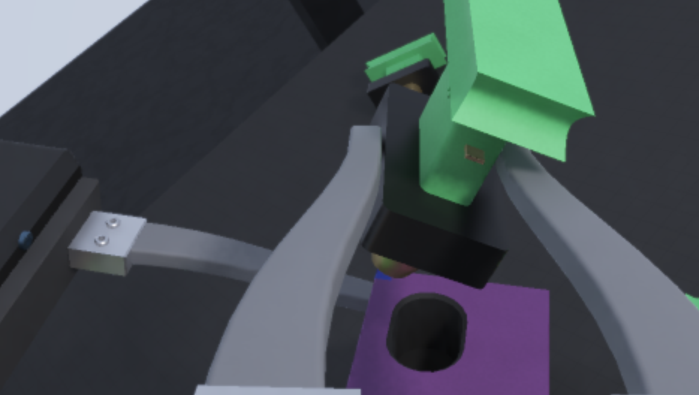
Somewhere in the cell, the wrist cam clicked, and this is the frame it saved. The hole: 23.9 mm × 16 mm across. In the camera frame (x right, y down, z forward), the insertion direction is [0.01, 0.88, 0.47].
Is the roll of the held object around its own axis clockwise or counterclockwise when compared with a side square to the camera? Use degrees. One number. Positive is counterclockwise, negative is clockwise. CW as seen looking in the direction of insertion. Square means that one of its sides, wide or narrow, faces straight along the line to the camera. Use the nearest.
17
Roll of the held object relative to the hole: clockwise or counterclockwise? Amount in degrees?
counterclockwise, 8°
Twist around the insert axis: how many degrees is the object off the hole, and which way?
8°, counterclockwise
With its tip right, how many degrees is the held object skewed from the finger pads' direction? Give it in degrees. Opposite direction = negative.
-22
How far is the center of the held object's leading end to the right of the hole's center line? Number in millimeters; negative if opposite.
-8.7
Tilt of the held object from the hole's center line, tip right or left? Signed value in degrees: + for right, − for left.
-22
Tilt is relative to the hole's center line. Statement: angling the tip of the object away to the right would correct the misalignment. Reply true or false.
true
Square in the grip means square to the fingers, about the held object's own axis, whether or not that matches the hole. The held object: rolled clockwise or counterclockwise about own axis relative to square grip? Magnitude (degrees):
clockwise, 2°
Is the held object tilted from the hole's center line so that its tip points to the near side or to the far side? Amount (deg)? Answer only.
far side, 1°
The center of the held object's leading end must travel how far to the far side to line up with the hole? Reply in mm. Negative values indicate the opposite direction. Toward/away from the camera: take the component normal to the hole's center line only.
-1.0
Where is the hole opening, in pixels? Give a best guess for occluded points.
(427, 330)
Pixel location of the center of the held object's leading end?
(391, 254)
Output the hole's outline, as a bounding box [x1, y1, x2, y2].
[390, 295, 463, 368]
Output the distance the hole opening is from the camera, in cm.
21.9 cm
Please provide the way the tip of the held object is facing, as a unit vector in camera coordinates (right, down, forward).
[-0.36, 0.80, 0.49]
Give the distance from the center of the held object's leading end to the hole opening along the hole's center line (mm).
21.3 mm
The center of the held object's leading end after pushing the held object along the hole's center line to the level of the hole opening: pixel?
(390, 324)
